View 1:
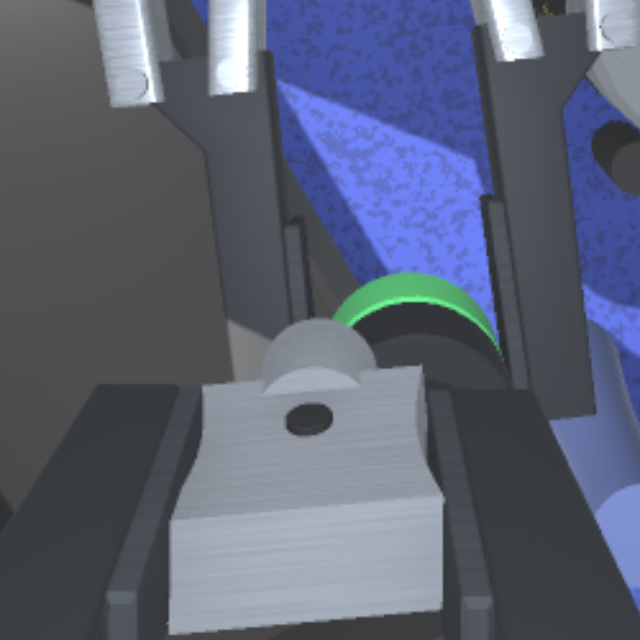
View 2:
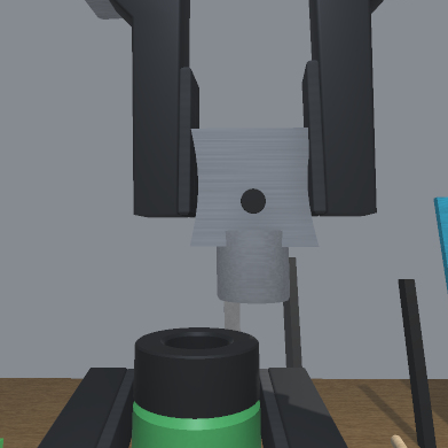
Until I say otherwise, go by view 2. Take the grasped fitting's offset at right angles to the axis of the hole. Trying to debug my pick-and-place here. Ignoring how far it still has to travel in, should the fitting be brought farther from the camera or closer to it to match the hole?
Farther
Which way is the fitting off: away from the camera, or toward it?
toward
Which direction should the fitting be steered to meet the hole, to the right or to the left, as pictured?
It should be steered to the left.
